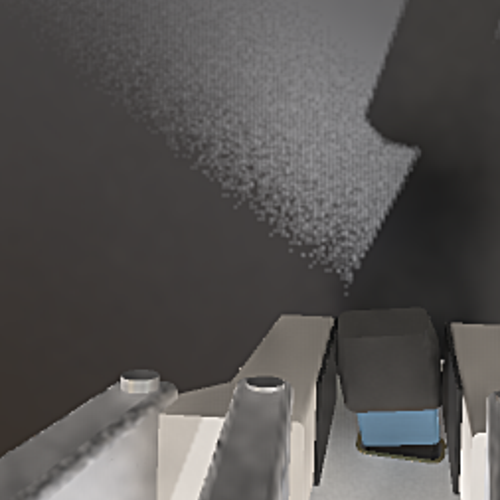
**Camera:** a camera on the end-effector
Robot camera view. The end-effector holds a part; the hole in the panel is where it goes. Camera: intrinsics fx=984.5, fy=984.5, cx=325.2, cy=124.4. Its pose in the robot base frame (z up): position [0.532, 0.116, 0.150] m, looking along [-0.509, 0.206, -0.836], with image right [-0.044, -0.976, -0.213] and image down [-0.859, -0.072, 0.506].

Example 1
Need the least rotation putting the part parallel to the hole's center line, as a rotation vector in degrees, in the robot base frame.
[0, 6, -5]
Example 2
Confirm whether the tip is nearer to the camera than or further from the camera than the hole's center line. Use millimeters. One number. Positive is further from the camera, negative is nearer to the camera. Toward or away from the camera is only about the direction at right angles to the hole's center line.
1.2
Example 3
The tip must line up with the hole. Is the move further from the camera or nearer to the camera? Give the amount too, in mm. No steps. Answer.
nearer, 1.2 mm
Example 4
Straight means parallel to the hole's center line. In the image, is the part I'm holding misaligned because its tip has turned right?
Yes
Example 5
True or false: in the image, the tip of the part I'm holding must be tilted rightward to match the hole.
False
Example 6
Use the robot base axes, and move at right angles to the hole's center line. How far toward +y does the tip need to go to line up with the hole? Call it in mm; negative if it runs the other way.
-0.2
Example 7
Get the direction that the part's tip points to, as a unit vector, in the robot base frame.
[-0.99, -0.08, -0.11]
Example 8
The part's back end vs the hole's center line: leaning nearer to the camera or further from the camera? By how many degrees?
nearer, 5 deg
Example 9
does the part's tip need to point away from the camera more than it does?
no
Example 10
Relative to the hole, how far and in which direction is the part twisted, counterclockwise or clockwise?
It's twisted 8° counterclockwise.
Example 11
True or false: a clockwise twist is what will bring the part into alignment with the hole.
True
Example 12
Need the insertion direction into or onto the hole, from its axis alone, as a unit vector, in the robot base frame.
[-1.00, 0.00, 0.00]
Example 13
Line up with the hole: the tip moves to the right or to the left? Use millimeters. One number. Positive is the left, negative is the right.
0.0
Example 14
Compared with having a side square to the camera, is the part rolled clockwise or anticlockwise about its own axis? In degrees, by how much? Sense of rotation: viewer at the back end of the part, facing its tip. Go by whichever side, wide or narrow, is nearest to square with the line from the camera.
clockwise, 8 deg
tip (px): (401, 435)
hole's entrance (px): (401, 445)
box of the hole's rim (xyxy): [358, 429, 443, 461]
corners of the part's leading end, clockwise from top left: (363, 427), (439, 424), (440, 444), (362, 447)
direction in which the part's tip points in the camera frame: [0.15, 0.80, 0.58]
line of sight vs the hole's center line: 41 deg
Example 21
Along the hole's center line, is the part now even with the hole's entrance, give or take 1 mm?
yes
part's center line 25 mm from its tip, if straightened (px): (400, 326)
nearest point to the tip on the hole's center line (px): (400, 441)
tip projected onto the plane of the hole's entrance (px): (401, 439)
